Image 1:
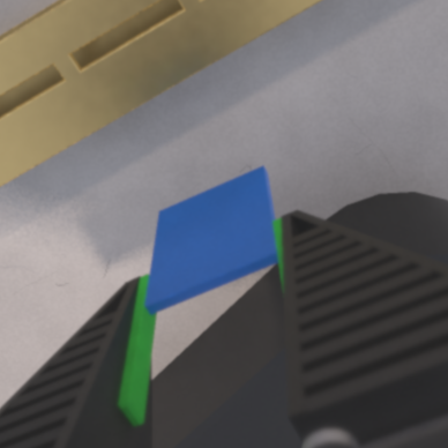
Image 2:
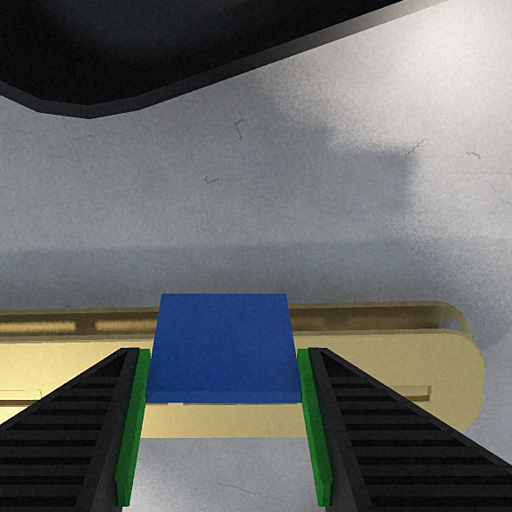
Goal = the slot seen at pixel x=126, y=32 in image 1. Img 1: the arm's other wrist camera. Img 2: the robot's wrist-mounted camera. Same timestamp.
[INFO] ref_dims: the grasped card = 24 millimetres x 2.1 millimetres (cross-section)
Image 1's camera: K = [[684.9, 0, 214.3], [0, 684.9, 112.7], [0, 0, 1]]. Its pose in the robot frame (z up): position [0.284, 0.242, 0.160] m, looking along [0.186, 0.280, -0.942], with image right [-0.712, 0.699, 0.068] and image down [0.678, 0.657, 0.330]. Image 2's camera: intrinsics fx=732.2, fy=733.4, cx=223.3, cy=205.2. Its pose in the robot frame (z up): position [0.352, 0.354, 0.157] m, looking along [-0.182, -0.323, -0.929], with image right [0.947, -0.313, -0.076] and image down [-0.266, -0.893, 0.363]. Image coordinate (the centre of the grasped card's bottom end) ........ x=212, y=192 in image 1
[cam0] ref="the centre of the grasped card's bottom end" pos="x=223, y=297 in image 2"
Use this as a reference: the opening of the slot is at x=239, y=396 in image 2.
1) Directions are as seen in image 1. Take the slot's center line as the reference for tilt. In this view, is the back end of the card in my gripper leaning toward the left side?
Yes
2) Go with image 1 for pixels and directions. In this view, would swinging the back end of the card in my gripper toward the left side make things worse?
Yes
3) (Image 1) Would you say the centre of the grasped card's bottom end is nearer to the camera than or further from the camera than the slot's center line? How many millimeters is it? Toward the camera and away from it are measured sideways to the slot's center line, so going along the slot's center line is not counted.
Further, 29.9 mm
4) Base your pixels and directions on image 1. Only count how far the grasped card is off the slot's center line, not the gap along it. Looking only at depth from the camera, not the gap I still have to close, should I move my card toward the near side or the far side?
Toward the near side.
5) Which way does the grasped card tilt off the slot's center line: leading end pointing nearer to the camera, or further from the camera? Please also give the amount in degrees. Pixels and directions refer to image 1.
Nearer, 2°
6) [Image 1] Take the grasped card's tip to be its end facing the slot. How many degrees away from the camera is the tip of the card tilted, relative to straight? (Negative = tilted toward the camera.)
-2°
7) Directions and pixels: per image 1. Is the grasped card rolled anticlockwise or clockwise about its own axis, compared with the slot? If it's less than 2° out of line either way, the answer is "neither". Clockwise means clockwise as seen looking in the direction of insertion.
Clockwise
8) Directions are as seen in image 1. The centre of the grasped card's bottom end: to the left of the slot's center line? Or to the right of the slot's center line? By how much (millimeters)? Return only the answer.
Right, 17.6 mm
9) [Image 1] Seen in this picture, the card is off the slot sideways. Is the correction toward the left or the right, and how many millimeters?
Toward the left, 17.6 mm
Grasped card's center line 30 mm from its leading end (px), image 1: x=212, y=277
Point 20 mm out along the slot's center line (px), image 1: x=120, y=56
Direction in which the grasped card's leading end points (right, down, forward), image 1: [0.00, -0.36, 0.93]
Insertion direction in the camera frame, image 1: [-0.07, -0.33, 0.94]
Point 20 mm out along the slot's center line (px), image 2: x=233, y=454
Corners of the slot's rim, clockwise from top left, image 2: x=182, y=389, x=295, y=388, x=296, y=403, x=184, y=404
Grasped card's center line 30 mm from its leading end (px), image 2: x=223, y=390
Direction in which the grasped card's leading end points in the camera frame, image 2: [0.00, -0.36, 0.93]
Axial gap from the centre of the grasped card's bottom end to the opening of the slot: 16.6 mm
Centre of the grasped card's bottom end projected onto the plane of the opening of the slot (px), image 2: x=229, y=260
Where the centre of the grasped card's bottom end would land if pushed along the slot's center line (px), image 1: x=208, y=160
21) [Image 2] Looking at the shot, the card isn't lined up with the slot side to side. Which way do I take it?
Right
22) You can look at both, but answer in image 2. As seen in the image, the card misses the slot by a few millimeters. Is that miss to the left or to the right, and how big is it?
To the left, 5.7 mm
